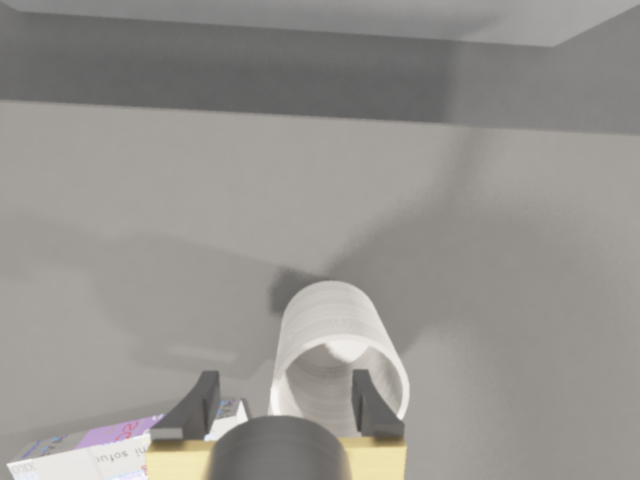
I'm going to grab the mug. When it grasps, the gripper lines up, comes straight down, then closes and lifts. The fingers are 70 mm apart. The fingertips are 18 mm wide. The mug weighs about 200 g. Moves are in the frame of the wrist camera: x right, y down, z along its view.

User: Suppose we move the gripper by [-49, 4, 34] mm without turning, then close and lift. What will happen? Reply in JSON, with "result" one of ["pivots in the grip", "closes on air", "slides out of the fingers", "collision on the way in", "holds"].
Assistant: {"result": "collision on the way in"}

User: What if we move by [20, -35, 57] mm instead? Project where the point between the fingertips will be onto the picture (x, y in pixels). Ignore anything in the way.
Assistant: [322, 300]

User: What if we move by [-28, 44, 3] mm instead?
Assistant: [235, 463]
